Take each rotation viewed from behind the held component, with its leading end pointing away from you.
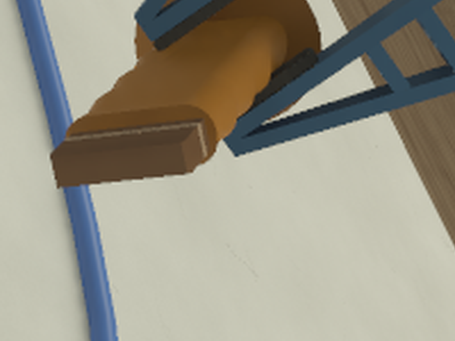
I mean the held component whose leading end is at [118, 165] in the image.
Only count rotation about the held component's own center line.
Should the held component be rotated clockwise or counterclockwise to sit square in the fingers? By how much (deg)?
clockwise, 25°
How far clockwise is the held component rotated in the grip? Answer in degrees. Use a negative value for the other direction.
-25
